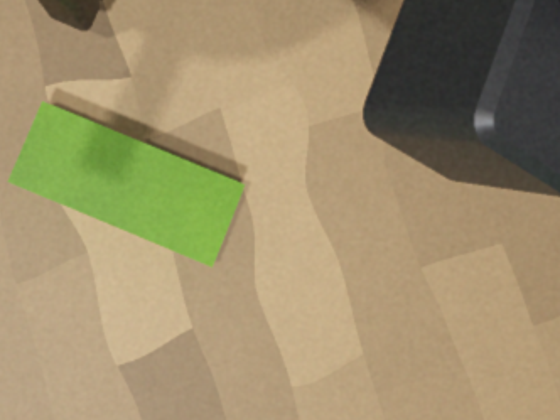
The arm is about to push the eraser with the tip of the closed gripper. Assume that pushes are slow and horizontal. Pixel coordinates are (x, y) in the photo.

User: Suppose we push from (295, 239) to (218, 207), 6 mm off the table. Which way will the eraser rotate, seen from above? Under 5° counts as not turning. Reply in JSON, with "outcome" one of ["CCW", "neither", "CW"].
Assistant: {"outcome": "neither"}
